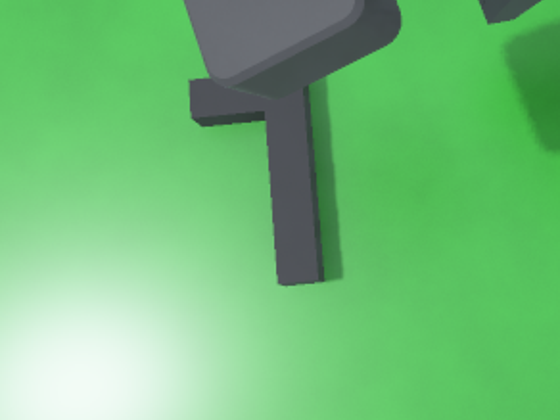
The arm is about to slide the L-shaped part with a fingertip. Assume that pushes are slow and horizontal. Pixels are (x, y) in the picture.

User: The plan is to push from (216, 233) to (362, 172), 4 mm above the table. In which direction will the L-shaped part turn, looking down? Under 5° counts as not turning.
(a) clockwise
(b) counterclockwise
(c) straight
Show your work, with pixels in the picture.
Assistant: In the picture, it goes mostly right.
The center of mass is at (277, 157).
The push's line passes below the center of mass.
Pushing right, below the center of mass, turns it counterclockwise.
Answer: b
